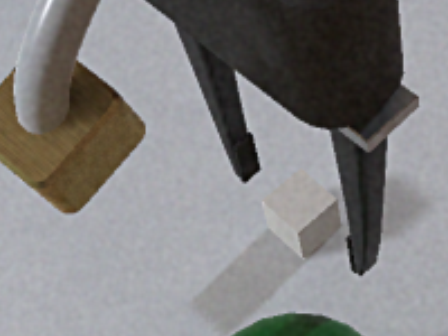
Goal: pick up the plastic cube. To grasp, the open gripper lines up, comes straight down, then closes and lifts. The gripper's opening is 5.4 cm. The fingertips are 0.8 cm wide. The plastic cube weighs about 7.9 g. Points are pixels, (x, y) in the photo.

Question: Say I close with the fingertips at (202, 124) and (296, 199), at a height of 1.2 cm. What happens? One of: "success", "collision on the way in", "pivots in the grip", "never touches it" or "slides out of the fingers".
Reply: collision on the way in
